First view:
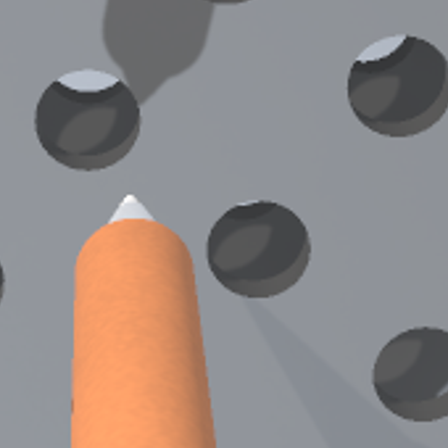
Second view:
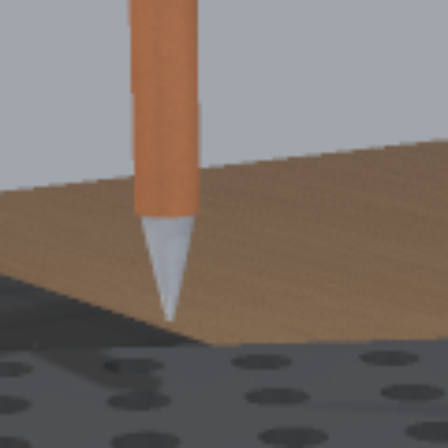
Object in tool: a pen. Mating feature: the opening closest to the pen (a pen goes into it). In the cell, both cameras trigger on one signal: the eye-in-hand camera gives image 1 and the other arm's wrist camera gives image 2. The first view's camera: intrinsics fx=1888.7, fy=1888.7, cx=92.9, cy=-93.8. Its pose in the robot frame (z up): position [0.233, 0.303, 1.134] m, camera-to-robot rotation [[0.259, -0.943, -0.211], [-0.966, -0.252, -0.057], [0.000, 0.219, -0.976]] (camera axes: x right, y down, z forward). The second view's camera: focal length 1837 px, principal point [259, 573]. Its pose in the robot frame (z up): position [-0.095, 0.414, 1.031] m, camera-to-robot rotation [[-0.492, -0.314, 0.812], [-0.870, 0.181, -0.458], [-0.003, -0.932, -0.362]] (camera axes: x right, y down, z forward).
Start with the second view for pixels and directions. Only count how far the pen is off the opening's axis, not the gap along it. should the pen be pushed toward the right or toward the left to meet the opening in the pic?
toward the left

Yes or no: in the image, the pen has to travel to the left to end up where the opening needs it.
Yes
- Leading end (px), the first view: [130, 199]
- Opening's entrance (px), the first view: [87, 120]
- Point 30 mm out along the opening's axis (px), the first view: [86, 232]
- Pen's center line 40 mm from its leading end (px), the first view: [140, 393]
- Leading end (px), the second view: [169, 320]
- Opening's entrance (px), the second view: [138, 401]
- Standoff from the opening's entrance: 14 mm
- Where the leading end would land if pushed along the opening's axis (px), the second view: [171, 400]
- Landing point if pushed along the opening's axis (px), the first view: [128, 151]
